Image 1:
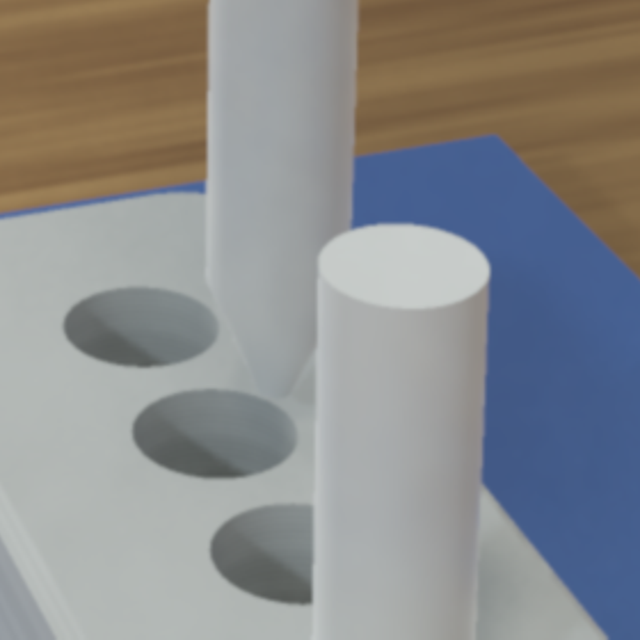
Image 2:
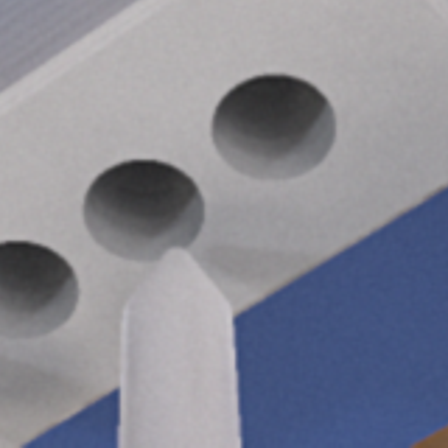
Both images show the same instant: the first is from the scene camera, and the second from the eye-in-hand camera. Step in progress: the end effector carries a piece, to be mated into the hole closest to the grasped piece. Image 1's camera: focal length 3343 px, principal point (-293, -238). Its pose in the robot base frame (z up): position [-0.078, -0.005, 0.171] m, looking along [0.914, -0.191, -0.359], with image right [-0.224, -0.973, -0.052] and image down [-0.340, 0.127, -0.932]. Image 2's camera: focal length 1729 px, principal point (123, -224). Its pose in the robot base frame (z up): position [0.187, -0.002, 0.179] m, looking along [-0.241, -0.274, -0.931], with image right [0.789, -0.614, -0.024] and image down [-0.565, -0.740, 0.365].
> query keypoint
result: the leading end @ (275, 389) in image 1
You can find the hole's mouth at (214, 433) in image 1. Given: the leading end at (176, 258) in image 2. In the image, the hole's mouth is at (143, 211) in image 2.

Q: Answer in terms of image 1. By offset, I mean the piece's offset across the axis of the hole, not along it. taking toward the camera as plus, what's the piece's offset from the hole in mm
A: -2.1 mm
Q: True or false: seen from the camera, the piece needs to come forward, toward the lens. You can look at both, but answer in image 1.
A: True
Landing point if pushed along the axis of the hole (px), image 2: (176, 241)
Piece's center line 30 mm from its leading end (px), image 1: (283, 21)
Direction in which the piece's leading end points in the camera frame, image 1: [0.04, 0.93, 0.36]
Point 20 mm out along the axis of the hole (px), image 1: (215, 193)
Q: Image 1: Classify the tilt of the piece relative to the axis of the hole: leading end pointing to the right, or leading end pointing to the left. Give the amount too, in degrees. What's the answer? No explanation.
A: Left, 1°
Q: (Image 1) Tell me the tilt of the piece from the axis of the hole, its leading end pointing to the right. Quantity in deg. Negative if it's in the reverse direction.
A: -1
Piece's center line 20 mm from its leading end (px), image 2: (179, 401)
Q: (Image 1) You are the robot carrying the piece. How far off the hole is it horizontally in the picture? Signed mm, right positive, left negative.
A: +4.4 mm
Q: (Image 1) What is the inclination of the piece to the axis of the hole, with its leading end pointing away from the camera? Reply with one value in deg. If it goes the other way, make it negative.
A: 0
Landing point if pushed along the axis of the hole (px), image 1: (274, 419)
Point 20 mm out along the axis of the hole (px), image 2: (141, 346)
